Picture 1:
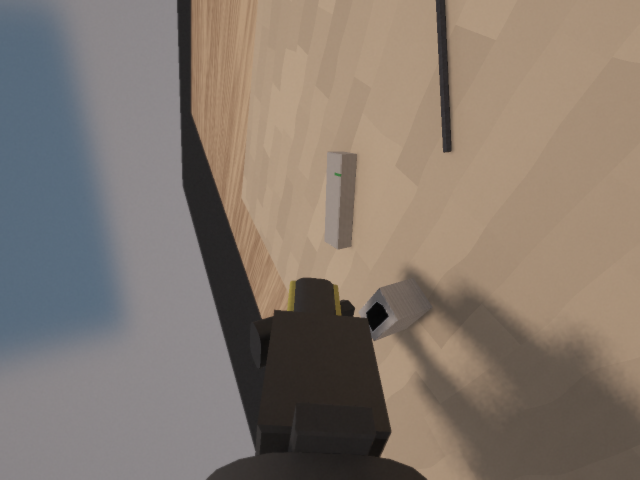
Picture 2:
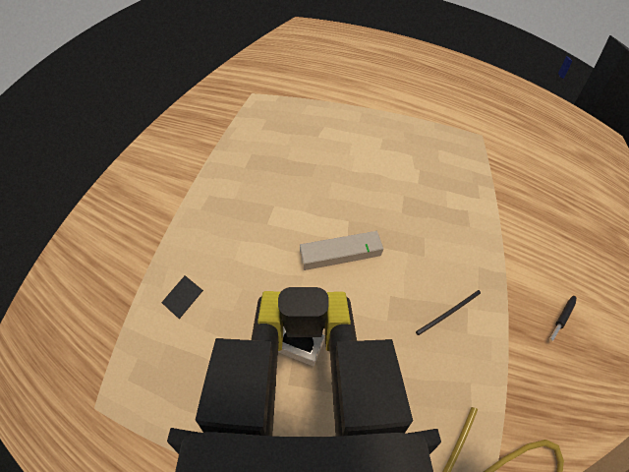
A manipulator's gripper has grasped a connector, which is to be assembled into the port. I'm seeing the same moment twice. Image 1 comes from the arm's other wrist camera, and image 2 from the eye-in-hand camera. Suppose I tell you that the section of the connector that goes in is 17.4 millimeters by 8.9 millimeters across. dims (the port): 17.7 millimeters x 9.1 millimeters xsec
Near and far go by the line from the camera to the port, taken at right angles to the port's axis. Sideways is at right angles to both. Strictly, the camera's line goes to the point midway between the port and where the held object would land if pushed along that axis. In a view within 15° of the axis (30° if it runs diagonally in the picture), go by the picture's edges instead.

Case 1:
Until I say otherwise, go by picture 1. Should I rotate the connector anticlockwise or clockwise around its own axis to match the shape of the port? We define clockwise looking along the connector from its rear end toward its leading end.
Clockwise
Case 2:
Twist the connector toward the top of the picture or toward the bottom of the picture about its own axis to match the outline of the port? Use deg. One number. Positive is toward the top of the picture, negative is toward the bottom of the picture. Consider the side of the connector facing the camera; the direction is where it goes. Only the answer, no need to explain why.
-22
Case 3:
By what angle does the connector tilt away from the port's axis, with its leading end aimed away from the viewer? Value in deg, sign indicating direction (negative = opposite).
0
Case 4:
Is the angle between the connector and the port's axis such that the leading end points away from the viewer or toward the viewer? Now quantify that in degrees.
0 degrees
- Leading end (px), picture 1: (346, 315)
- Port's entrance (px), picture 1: (375, 315)
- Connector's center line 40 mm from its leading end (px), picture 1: (262, 343)
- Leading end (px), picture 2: (304, 328)
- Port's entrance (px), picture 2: (298, 340)
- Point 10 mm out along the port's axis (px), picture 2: (298, 336)
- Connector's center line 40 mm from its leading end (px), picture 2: (303, 304)
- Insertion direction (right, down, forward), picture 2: [-0.01, 0.53, 0.85]
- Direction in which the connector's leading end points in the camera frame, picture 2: [-0.02, 0.52, 0.85]
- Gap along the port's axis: 15.9 mm
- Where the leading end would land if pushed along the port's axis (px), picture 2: (305, 335)
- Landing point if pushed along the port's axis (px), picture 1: (374, 306)
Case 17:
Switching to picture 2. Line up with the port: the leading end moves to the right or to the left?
Left
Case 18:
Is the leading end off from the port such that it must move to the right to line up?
No
